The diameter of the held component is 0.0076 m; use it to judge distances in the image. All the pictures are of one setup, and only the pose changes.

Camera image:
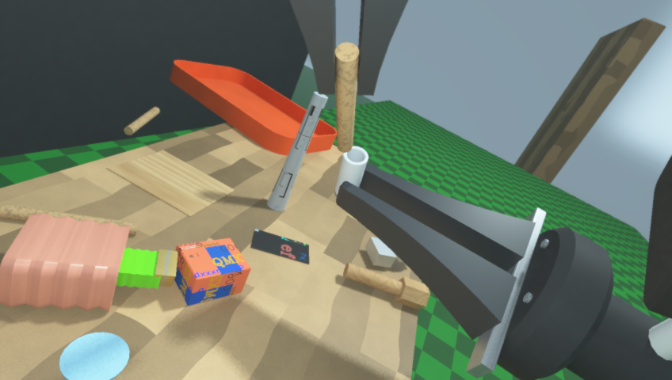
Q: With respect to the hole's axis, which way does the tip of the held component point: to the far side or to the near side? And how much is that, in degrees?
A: Far side, 19 degrees

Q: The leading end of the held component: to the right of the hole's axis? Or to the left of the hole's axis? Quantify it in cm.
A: Left, 0.65 cm

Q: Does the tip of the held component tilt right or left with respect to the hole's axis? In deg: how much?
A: Right, 5 degrees

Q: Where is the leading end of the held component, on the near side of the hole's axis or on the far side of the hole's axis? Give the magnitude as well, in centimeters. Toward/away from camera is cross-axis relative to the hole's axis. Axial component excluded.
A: Near side, 0.81 cm

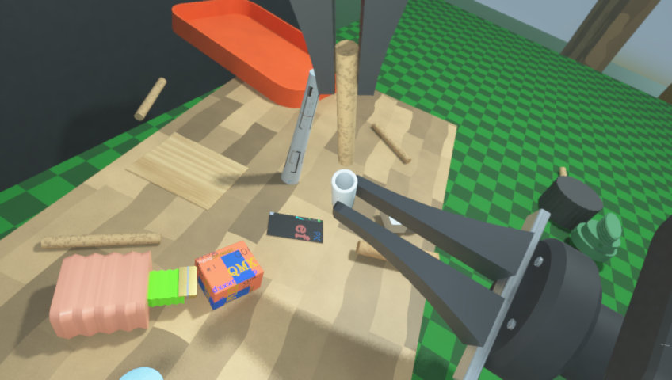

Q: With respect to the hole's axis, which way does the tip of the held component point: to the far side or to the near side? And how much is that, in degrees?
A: Near side, 8 degrees

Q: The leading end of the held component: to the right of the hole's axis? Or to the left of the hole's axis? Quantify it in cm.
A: Right, 0.02 cm

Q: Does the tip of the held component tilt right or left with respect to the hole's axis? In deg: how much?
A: Right, 2 degrees

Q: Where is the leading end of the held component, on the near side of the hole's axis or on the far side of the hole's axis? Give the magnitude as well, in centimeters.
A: Far side, 0.36 cm

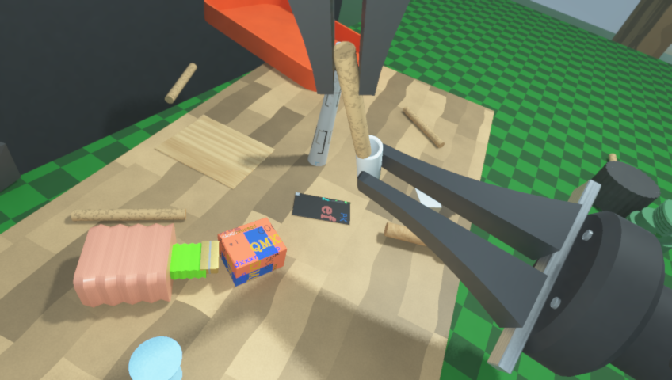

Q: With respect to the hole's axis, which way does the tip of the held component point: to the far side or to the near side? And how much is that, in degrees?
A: Near side, 4 degrees

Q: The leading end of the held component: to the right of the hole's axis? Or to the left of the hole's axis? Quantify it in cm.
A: Left, 0.26 cm

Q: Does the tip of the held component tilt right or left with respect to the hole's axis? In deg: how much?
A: Right, 5 degrees

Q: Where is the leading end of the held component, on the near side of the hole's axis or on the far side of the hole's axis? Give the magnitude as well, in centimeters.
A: Near side, 0.31 cm

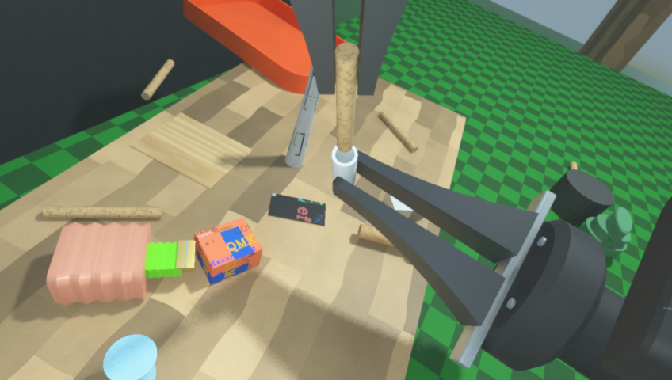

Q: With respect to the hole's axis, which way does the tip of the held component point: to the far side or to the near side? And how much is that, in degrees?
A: 0 degrees

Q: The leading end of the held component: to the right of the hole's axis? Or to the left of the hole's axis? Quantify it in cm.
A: 0.00 cm

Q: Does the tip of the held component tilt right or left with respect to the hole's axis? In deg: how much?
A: 0 degrees

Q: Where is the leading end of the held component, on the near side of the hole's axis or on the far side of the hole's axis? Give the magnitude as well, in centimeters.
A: 0.00 cm

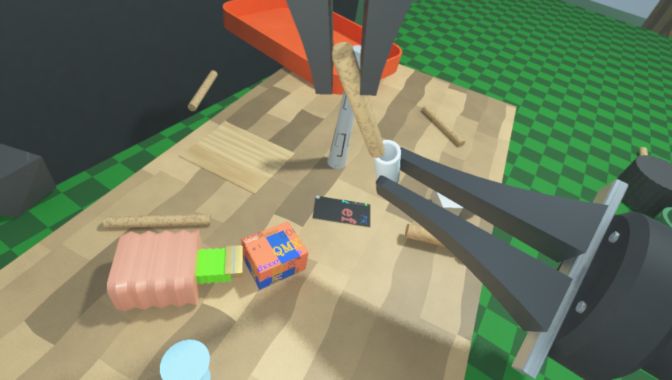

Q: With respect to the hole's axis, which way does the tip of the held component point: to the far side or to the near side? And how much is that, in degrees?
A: Near side, 4 degrees

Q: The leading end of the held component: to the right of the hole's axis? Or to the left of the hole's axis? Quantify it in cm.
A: Left, 0.45 cm

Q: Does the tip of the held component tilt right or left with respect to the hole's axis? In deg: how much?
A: Right, 8 degrees

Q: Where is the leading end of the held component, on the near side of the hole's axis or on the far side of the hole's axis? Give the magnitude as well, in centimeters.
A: Near side, 0.14 cm

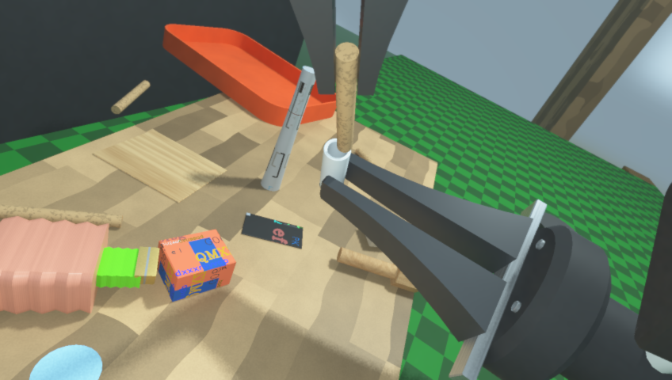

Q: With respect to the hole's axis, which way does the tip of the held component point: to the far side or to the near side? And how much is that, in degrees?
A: Far side, 11 degrees

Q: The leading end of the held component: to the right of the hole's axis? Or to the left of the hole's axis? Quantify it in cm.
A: Right, 0.32 cm

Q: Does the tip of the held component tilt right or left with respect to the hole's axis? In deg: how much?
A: Right, 5 degrees

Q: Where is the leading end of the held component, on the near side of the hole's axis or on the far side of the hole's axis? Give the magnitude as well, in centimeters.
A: Far side, 0.17 cm

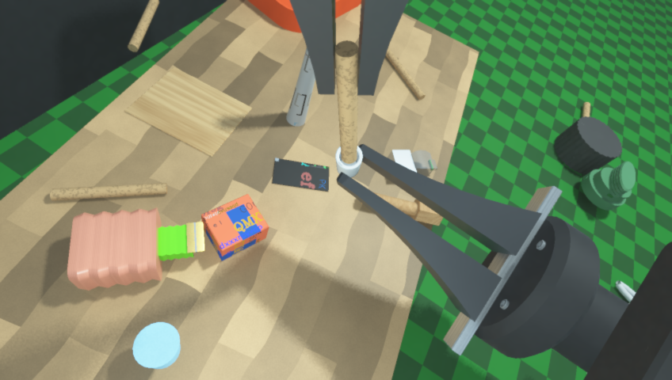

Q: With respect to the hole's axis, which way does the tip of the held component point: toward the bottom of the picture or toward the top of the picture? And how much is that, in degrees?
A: Down, 21 degrees

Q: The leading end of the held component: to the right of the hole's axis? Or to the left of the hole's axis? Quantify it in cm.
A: Left, 0.01 cm

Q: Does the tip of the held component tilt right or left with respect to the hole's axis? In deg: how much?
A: Right, 2 degrees

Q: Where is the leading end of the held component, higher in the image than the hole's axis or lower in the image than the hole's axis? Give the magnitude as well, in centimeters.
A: Lower, 0.14 cm

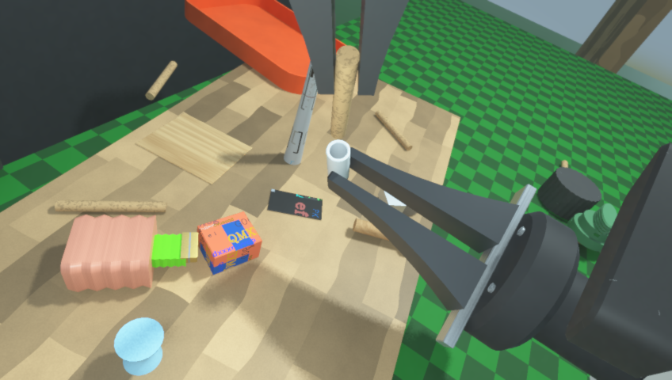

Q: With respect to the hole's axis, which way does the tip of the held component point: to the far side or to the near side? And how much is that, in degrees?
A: Far side, 8 degrees

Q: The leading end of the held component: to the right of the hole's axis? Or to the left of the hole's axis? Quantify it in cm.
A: 0.00 cm

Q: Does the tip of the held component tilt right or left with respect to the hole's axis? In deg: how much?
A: Left, 3 degrees

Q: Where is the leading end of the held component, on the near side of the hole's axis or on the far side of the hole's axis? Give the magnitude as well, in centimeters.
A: Near side, 0.08 cm
